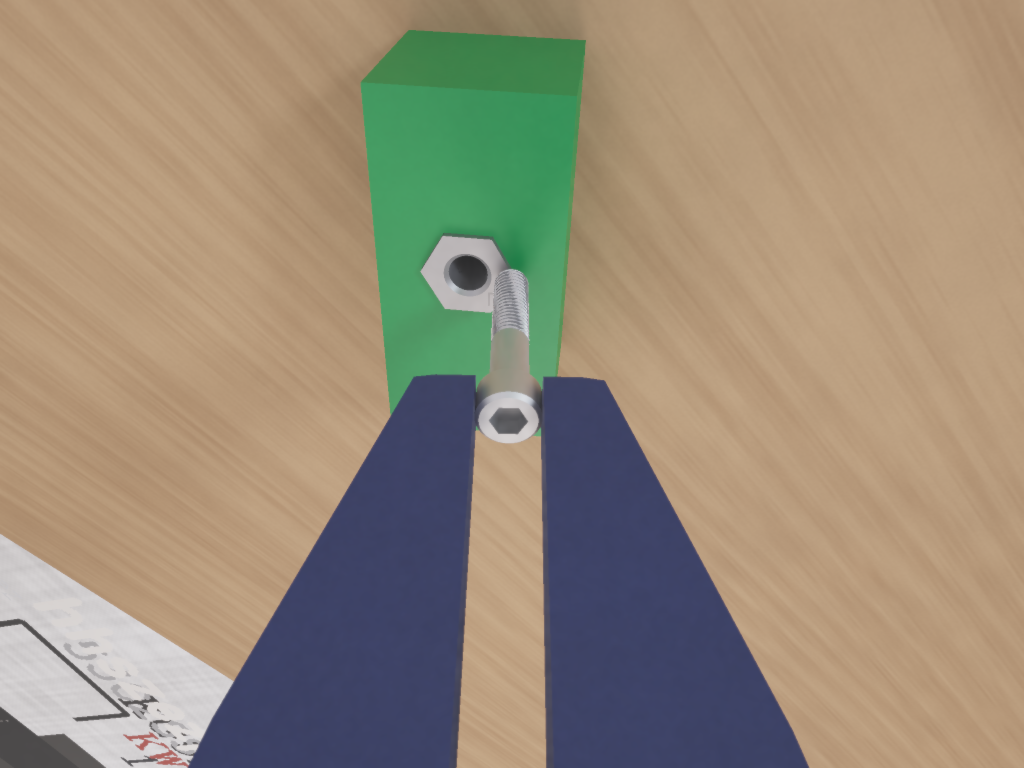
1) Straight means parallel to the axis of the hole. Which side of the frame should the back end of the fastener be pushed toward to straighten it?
Left

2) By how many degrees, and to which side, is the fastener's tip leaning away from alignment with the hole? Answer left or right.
6.1 degrees, left

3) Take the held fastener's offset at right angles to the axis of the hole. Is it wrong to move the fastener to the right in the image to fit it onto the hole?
Yes

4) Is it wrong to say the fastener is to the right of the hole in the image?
No

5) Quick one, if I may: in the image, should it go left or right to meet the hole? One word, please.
left
